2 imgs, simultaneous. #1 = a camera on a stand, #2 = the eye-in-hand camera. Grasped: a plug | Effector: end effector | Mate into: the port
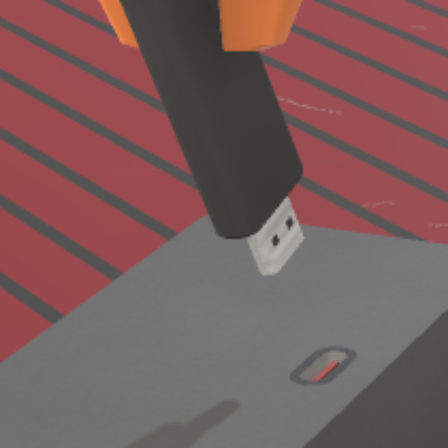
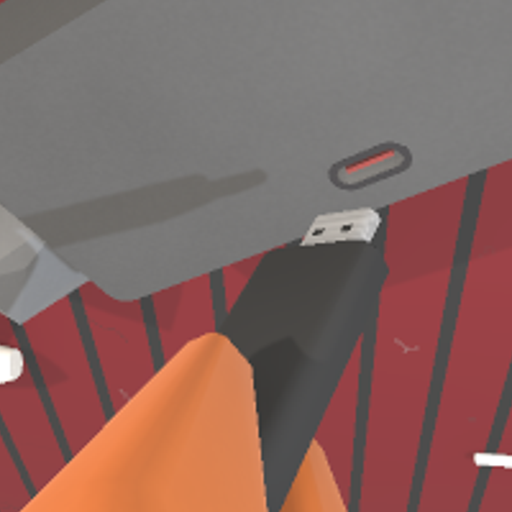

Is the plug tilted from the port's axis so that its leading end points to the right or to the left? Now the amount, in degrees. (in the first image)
16 deg right
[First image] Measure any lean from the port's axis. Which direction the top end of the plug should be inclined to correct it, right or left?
It should be inclined to the right.
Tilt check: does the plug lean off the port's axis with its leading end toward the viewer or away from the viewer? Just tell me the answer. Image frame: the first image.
away
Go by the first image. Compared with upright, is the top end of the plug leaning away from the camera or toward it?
toward
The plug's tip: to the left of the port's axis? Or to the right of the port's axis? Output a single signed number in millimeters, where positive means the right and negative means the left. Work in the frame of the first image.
-4
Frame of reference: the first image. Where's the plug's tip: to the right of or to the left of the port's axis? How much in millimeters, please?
4 mm left
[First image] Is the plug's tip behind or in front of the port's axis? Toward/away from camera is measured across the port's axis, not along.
behind
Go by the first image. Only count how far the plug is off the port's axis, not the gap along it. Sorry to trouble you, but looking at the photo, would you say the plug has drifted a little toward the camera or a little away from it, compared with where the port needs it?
away
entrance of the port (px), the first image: (323, 365)
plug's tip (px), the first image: (283, 256)
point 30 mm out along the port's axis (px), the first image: (310, 115)
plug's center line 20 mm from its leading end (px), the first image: (221, 102)
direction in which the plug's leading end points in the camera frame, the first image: [0.27, 0.75, 0.61]
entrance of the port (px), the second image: (369, 166)
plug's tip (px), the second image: (347, 219)
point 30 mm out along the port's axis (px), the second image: (361, 372)
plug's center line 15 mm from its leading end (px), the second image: (296, 316)
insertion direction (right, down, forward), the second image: [0.12, -0.70, 0.71]
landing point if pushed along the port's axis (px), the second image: (352, 142)
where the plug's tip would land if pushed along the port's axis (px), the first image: (289, 359)
